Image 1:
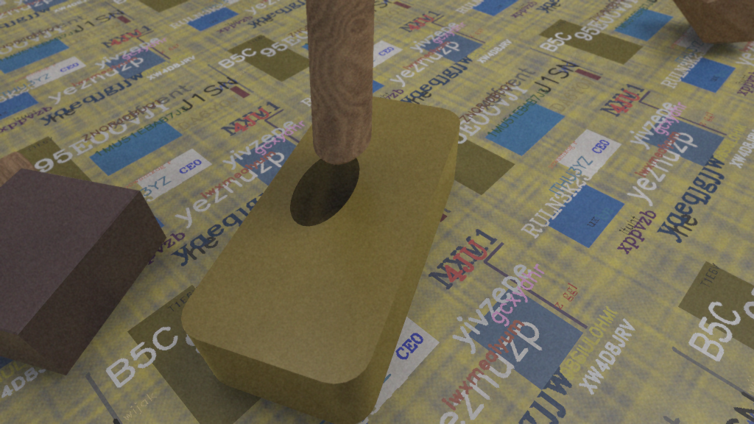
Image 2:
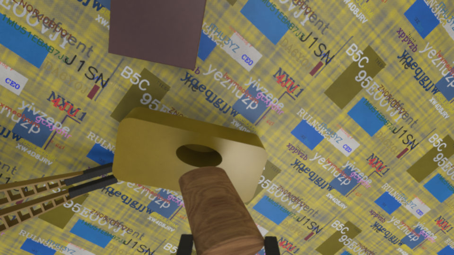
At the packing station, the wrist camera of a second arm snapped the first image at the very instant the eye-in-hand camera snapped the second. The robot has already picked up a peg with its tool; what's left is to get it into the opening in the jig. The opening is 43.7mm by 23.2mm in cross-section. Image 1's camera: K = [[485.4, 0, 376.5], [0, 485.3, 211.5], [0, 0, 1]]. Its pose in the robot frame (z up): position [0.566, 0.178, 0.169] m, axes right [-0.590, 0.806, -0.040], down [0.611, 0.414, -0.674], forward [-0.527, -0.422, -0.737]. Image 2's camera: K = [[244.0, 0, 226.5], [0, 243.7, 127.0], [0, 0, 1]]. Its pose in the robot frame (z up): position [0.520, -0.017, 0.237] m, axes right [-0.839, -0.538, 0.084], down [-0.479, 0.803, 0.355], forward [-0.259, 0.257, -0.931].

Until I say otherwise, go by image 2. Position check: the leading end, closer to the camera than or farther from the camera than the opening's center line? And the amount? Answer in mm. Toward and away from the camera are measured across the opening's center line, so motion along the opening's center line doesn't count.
Farther, 8.3 mm

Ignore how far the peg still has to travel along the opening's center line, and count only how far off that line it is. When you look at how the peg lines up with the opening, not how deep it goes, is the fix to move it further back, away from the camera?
No

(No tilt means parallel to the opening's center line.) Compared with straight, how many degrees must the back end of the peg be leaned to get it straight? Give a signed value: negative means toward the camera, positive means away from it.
-2°

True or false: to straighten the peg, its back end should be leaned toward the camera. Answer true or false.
true

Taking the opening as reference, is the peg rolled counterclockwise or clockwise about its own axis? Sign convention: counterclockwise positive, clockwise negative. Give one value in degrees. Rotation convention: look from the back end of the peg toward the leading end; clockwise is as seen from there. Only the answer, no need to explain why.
15

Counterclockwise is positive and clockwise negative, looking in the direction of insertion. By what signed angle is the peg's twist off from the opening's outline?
+15°
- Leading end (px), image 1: (343, 139)
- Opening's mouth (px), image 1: (326, 186)
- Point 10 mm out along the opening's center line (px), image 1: (322, 167)
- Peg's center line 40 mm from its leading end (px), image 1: (341, 25)
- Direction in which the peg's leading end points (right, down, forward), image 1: [-0.03, 0.83, 0.56]
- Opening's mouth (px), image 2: (199, 156)
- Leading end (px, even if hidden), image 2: (202, 176)
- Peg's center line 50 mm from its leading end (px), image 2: (219, 217)
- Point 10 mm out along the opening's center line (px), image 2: (199, 161)
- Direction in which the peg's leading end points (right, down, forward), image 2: [-0.32, -0.39, 0.87]
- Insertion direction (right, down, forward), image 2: [-0.08, -0.35, 0.93]
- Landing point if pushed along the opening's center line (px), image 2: (202, 164)
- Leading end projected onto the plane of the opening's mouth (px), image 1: (347, 181)

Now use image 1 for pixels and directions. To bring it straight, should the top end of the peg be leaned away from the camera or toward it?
Lean it 13 degrees toward the camera.

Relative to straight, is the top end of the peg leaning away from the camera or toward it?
It leans 13 degrees away from the camera.

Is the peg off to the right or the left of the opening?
It's off to the right.
